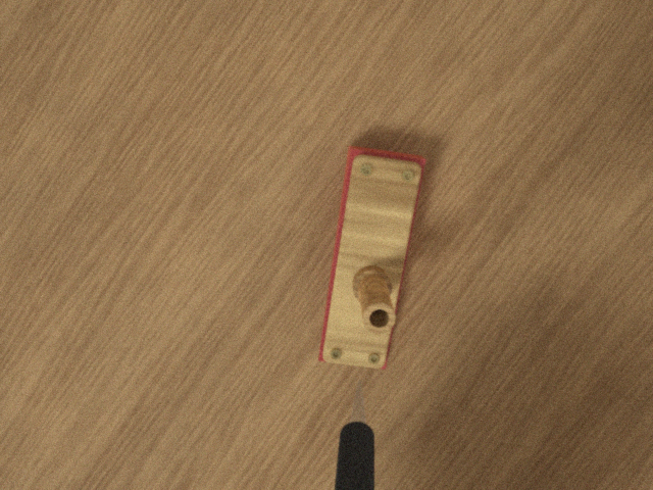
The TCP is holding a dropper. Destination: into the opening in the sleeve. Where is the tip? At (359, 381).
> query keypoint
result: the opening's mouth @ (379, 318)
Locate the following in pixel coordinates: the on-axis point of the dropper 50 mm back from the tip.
(354, 481)
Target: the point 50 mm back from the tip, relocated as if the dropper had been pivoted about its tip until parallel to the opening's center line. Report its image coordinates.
(371, 482)
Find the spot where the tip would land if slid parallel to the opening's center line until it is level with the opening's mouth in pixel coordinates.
(355, 347)
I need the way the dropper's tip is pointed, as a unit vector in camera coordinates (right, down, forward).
[0.08, -0.29, 0.95]
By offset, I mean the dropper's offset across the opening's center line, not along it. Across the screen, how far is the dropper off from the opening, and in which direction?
10.5 mm to the left
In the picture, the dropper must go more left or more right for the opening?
More right
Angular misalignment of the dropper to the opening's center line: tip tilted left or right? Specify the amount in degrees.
right, 5°
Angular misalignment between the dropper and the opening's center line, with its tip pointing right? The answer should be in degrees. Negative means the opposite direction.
5
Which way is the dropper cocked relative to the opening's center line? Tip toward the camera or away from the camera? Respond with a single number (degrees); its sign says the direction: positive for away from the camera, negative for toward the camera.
1
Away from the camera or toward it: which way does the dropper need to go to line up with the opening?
toward
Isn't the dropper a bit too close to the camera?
No
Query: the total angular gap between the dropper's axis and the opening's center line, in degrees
5°
